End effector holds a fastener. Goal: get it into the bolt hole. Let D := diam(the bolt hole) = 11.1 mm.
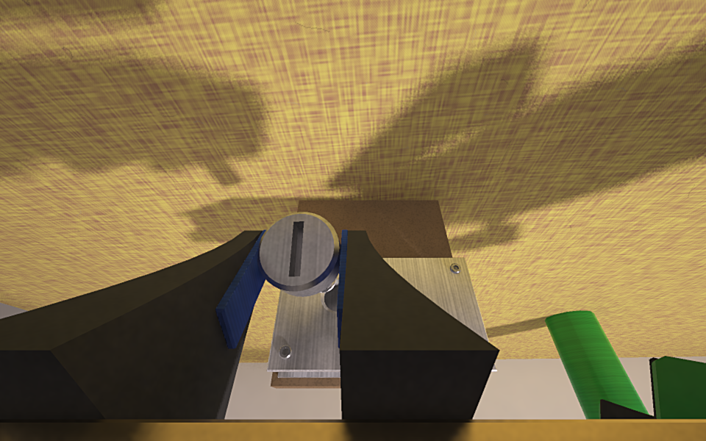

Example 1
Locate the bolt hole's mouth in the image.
[338, 296]

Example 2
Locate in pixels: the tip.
[322, 278]

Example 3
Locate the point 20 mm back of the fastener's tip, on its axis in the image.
[308, 261]

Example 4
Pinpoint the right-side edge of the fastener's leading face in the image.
[336, 275]

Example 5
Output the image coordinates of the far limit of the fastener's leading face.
[320, 264]

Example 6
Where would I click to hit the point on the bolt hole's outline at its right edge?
[352, 293]

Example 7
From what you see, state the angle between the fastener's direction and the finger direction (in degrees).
52

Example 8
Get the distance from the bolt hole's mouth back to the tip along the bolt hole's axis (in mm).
15.4

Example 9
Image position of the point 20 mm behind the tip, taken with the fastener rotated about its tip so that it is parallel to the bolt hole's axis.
[315, 247]

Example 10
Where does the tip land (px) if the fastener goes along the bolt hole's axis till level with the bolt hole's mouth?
[326, 295]

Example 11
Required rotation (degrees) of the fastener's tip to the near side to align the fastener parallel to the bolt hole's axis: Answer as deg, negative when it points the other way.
+11

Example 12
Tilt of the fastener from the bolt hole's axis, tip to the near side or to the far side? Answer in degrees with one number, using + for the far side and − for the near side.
+11

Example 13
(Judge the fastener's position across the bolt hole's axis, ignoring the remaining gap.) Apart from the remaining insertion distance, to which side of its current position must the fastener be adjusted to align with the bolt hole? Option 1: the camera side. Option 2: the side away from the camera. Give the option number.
1

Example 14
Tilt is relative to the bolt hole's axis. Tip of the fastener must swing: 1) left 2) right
1

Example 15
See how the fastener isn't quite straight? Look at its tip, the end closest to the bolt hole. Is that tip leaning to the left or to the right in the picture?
Right

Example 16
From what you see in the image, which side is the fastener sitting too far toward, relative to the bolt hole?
The left

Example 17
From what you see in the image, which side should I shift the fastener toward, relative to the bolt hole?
The right
